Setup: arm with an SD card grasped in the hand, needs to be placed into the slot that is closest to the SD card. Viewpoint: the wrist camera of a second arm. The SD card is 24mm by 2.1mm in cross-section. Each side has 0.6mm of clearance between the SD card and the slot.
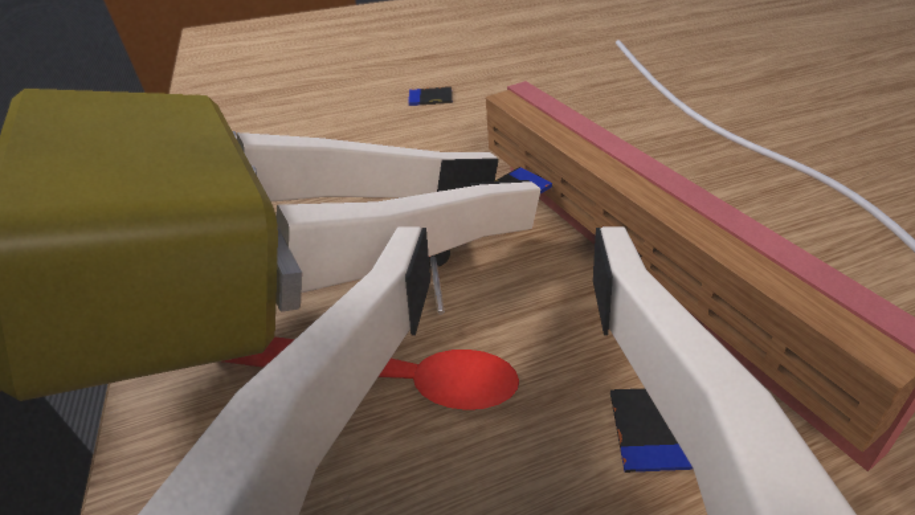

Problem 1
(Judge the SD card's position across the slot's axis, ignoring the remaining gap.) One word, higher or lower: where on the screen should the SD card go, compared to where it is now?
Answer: lower
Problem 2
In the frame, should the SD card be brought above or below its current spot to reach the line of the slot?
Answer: Below
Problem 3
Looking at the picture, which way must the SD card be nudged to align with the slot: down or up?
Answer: Down
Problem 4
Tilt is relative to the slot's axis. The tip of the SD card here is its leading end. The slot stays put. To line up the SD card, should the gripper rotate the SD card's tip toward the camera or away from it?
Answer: Rotate the tip 3° toward the camera.
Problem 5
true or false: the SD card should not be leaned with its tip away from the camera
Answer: true
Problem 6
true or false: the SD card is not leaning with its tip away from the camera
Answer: false
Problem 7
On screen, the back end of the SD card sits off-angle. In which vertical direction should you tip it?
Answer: Up
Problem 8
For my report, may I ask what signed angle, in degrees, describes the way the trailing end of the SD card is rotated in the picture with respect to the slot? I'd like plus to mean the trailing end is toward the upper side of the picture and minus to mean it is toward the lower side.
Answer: -8°
